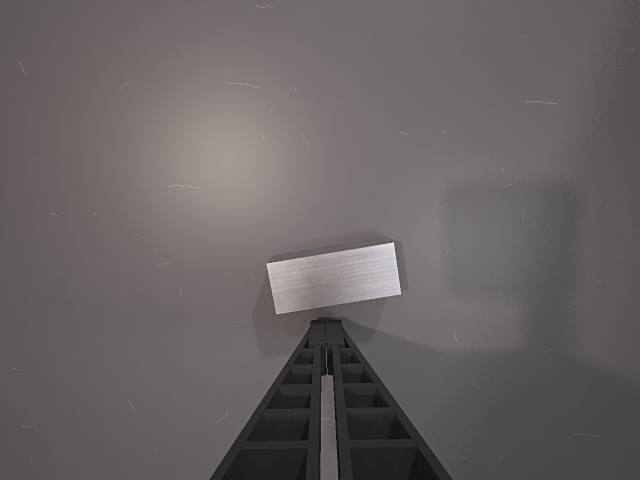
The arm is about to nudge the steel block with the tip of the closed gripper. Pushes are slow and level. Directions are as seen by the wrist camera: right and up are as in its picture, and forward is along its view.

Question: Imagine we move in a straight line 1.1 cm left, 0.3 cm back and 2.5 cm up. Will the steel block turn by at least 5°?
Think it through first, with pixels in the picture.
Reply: The push goes from (326, 334) to (301, 282).
In the picture, it goes mostly up.
The center of mass is at (333, 273).
The push's line passes left of the center of mass.
Pushing up, left of the center of mass, turns it clockwise.
Answer: Yes

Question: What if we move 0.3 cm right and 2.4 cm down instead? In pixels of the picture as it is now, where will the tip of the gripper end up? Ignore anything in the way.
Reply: (332, 385)

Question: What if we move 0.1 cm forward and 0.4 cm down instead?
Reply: (326, 341)
